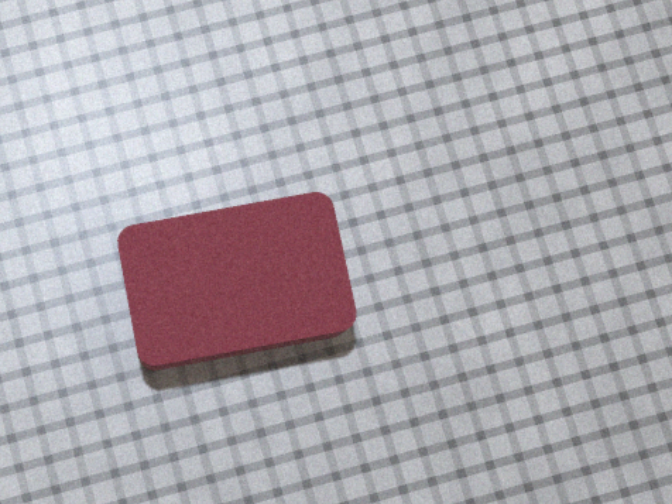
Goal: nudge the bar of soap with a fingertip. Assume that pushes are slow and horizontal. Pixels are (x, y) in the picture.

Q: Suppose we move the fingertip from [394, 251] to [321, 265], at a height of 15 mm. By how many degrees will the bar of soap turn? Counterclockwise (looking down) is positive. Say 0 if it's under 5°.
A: 0
